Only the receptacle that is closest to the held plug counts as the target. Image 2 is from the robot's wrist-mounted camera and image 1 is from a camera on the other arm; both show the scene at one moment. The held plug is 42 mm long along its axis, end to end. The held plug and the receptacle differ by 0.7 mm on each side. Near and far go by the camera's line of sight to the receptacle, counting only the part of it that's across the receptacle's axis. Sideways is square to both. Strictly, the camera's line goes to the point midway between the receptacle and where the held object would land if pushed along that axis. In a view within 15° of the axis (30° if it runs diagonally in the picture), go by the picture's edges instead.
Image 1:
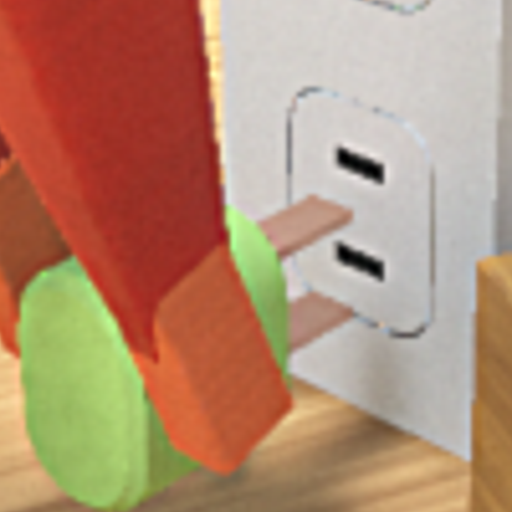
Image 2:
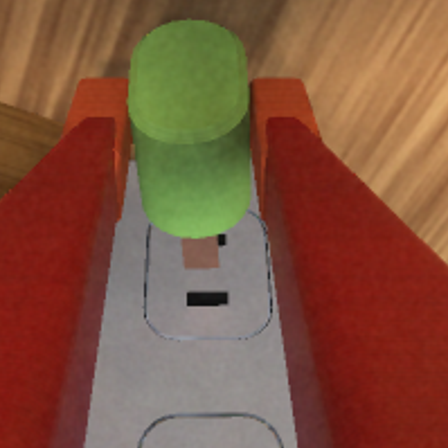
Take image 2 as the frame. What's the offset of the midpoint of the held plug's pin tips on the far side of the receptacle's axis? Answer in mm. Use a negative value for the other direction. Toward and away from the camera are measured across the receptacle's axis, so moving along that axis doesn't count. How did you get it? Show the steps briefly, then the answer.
Image 2: tip at (201, 236), receptacle at (207, 268)
Image 1: tip at (334, 255), receptacle at (359, 213)
Let g be the gap along the axis, d the offset away from image 2's camera, and s the offset to the right in image 2
s ≈ -0.9 mm
In image 2 it looks 5.6 mm out along the axis: 0.57 g + 0.82 d = 5.6
In image 1 it looks 3.1 mm across the axis (down is positive): 0.8 d - 0.6 s = 3.1
Solving: g = 5.2 mm, d = 3.2 mm
Final answer: 3.2

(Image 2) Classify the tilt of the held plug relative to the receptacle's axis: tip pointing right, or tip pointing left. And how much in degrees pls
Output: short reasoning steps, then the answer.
Tip at (201, 236)
30 mm back along its center line: (192, 124)
If it were straight, that would be at (198, 124)
The difference has a component of 6.5 px left
At about 6.04 px/mm, that's 6.5 / 6.04 = 1.1 mm
Its tail end leans asin(1.1 / 30) = 2° that way, so its tip points right
Final answer: 2° right

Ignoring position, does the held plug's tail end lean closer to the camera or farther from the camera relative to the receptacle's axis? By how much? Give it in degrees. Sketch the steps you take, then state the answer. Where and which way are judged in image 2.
Tip at (201, 236)
30 mm back along its center line: (192, 124)
If it were straight, that would be at (198, 124)
The difference has a component of 0.1 px closer to the camera
At about 4.44 px/mm, that's 0.1 / 4.44 = 0.0 mm
Its tail end leans asin(0.0 / 30) = 0° that way
Final answer: 0°
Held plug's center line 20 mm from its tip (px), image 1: (217, 319)
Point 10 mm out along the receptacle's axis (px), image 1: (301, 242)
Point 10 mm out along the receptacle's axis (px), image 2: (206, 235)
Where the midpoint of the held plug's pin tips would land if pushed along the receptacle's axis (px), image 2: (201, 254)
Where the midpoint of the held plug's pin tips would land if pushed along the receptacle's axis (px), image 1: (365, 239)

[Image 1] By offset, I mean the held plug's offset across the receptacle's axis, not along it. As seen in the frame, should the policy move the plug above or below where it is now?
Above

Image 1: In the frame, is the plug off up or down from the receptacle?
down

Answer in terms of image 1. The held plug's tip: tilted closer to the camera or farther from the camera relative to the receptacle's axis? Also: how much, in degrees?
2° farther

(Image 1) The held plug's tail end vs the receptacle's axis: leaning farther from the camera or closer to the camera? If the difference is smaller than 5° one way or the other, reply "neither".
neither
